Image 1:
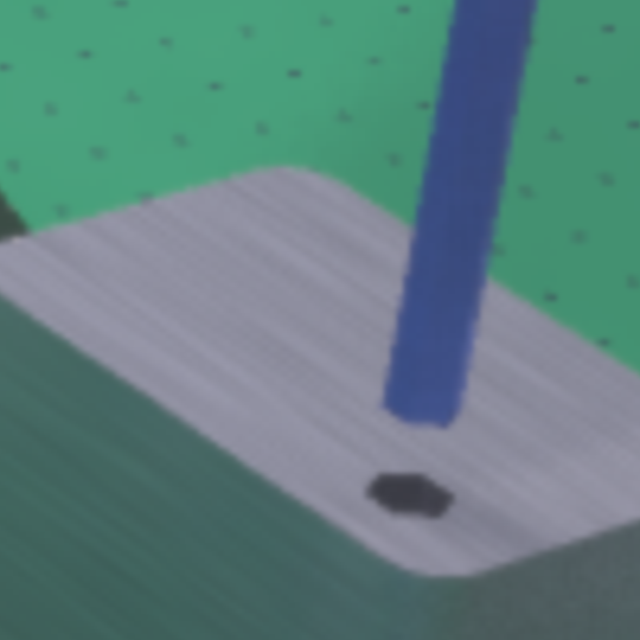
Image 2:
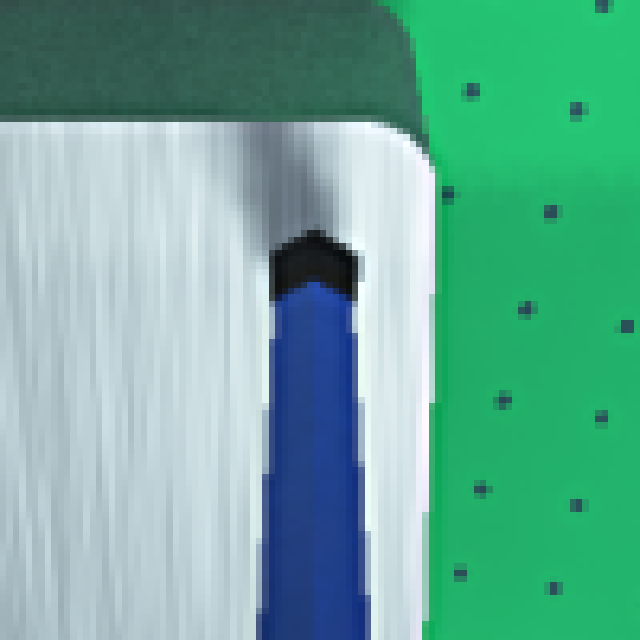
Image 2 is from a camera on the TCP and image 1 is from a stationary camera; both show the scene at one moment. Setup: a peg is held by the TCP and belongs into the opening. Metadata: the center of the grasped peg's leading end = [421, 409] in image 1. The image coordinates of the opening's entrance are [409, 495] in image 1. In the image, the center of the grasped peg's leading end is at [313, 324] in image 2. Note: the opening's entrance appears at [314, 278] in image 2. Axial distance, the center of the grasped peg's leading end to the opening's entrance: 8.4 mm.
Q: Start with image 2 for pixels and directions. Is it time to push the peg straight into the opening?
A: Yes. It's lined up and straight, so slide it straight in.
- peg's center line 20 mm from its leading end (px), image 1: [458, 207]
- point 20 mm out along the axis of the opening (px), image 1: [446, 295]
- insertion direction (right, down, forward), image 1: [-0.10, 0.85, 0.51]
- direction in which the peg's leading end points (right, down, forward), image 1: [-0.10, 0.85, 0.51]
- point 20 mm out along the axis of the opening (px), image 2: [314, 381]
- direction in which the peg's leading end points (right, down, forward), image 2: [0.00, -0.47, 0.88]
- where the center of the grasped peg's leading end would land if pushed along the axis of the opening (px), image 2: [313, 284]
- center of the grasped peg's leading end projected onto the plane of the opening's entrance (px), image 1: [406, 492]
